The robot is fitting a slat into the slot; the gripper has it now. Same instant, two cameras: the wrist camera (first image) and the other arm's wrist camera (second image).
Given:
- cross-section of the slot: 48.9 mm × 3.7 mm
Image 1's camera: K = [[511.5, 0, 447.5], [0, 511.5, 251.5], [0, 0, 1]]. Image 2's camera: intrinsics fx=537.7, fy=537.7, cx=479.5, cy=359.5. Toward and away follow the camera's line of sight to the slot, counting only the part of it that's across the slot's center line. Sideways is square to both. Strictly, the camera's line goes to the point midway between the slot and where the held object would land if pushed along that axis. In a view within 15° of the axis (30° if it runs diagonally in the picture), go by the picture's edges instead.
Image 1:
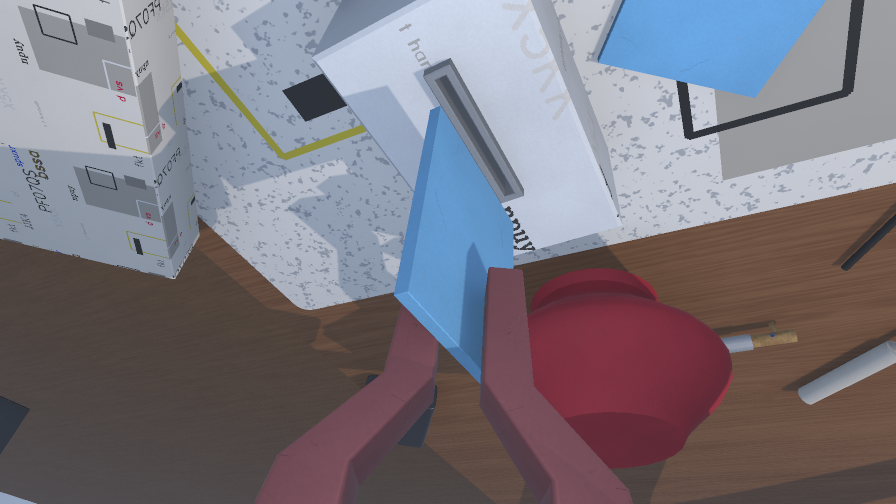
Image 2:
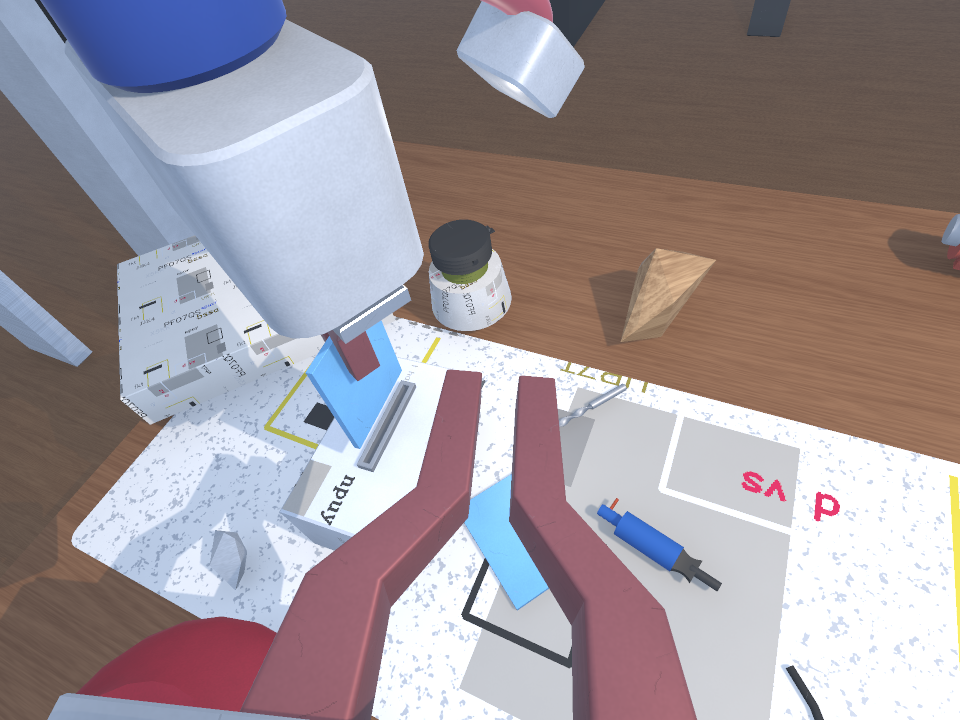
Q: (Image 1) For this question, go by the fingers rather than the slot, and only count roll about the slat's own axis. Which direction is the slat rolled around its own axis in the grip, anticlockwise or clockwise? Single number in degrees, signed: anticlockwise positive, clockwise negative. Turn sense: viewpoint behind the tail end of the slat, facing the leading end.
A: 30

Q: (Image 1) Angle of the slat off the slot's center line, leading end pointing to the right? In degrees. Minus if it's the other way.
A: 0
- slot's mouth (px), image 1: (478, 142)
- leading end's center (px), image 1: (475, 171)
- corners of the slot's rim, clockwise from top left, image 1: (434, 81), (445, 75), (514, 194), (504, 197)
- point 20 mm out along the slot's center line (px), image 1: (474, 184)
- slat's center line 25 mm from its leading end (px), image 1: (470, 232)
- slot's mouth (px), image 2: (386, 421)
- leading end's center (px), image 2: (379, 407)
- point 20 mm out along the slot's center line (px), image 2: (376, 401)
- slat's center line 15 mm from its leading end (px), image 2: (370, 390)
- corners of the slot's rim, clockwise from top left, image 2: (403, 384), (409, 385), (369, 463), (362, 461)
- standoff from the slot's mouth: 14.2 mm
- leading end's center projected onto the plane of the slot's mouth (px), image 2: (386, 421)
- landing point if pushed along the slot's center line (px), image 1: (478, 142)
